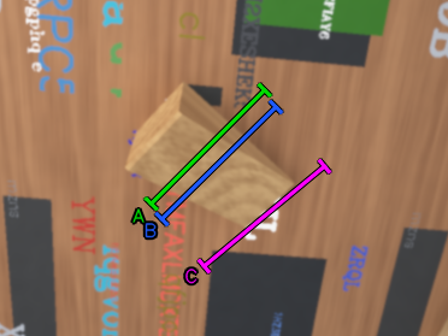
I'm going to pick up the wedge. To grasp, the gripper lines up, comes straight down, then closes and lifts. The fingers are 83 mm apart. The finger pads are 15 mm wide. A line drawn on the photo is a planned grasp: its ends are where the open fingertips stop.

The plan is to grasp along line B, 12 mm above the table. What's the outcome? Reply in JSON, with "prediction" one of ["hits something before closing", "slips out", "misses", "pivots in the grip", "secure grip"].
{"prediction": "secure grip"}
